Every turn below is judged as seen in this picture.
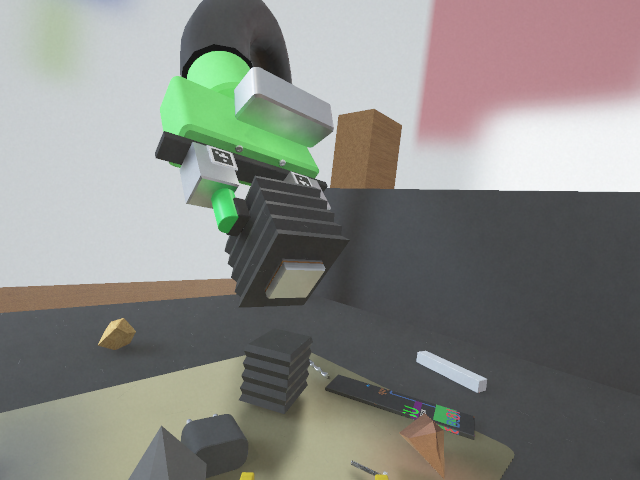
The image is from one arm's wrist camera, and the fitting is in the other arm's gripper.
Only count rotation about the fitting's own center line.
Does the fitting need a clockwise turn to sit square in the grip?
Yes
